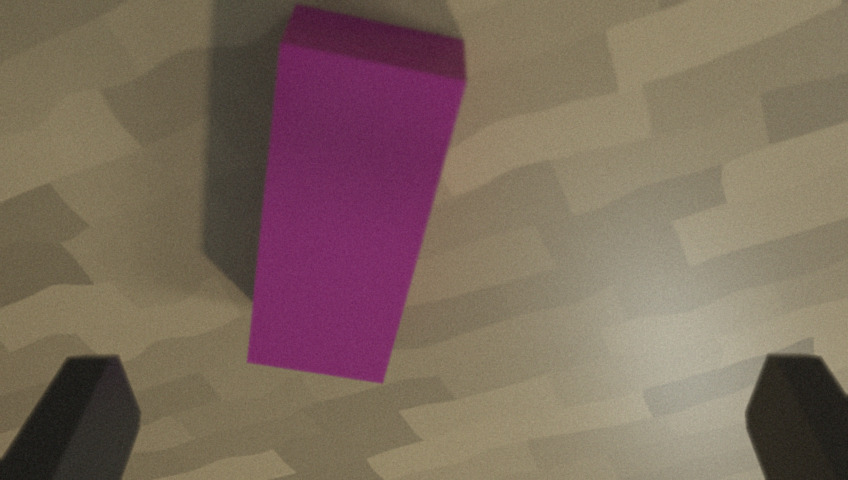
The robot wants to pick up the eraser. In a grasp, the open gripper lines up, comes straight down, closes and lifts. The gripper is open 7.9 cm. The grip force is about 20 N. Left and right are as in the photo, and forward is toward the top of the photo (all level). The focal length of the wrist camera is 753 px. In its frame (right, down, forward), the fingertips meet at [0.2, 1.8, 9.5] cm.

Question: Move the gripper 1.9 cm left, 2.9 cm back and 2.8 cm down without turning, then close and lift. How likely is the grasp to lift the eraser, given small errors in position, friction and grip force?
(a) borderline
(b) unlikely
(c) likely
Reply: a

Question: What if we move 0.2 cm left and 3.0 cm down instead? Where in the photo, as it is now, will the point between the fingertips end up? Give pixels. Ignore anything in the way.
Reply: [428, 237]
